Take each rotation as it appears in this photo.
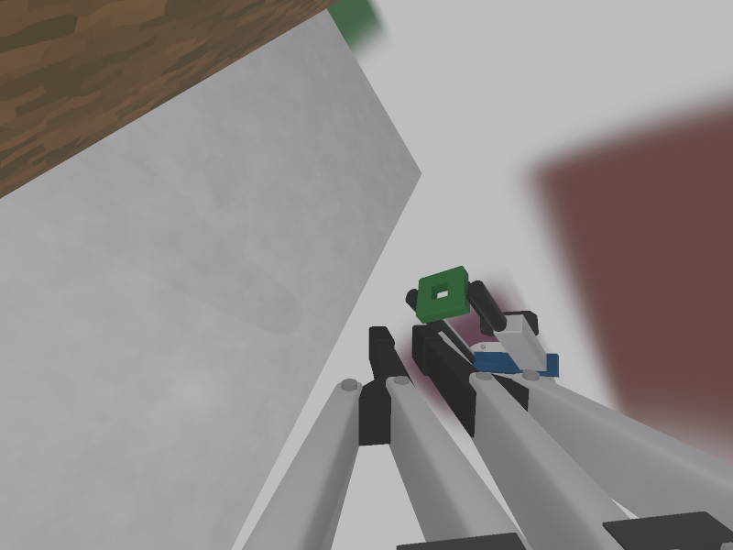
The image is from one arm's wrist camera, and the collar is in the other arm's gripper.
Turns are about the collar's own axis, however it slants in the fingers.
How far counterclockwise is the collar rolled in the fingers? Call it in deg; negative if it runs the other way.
11
